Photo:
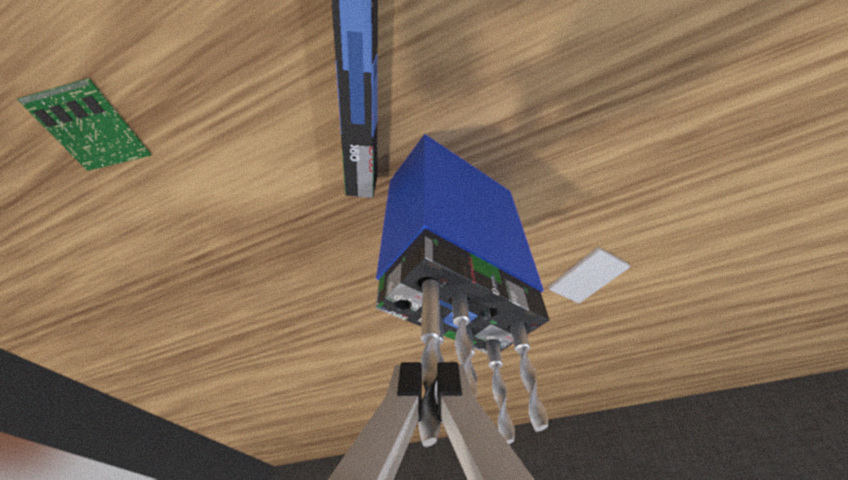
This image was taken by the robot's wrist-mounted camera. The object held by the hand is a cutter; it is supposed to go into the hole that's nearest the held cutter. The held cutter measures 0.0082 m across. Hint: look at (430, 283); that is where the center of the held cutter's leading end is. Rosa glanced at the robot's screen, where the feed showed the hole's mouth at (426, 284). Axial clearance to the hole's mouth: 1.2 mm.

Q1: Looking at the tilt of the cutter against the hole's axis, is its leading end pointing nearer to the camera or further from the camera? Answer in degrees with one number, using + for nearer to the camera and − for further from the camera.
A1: -1
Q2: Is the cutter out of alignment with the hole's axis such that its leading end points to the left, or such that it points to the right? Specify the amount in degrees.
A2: right, 1 deg
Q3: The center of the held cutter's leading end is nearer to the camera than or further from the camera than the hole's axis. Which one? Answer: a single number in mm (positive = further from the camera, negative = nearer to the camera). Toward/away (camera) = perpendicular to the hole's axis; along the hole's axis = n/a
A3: -1.6
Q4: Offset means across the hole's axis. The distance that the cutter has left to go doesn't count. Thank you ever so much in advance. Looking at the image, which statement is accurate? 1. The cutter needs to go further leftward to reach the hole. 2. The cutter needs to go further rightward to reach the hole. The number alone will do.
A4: 1
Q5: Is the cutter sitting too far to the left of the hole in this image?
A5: No
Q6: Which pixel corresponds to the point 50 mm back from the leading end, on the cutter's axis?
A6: (430, 377)
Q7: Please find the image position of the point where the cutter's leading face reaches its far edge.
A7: (430, 288)
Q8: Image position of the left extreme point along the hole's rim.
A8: (417, 284)
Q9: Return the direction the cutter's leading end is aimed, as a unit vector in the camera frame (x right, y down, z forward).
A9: [0.02, -0.64, 0.76]
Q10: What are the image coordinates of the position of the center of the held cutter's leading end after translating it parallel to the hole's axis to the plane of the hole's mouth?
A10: (430, 282)
